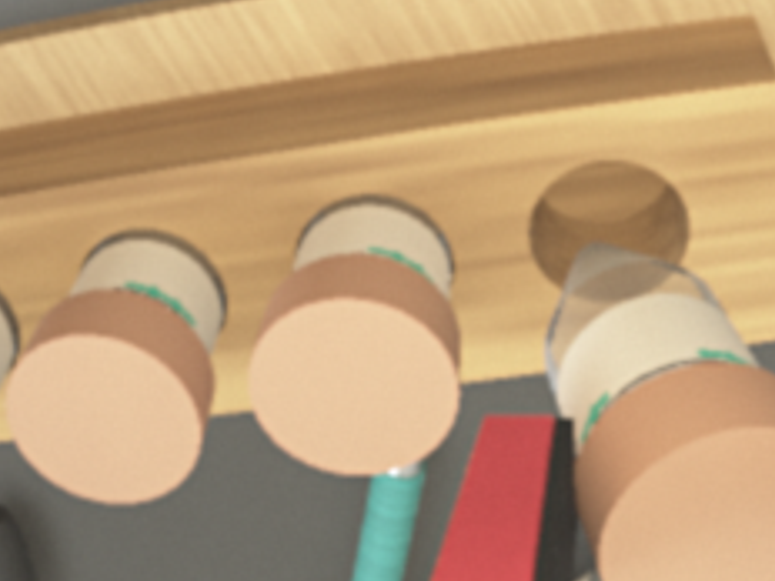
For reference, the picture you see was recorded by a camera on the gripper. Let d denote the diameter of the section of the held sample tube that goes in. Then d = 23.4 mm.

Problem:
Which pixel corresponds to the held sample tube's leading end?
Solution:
x=595, y=260

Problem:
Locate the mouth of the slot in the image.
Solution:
x=609, y=233

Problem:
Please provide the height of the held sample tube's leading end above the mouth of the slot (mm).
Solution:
17.1

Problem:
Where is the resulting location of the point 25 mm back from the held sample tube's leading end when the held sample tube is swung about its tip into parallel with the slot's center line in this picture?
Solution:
x=605, y=360

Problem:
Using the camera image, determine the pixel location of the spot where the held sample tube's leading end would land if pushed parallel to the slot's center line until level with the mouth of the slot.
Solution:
x=590, y=203

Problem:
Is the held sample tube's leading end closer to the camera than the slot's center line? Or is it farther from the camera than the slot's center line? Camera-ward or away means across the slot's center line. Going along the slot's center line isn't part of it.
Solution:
closer

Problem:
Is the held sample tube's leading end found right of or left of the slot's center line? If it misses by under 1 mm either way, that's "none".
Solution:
left

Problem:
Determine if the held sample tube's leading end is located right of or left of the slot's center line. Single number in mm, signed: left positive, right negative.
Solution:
2.4

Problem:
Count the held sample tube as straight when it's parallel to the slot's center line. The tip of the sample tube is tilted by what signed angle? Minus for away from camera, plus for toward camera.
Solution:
+2°

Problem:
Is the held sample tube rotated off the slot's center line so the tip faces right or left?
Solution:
left
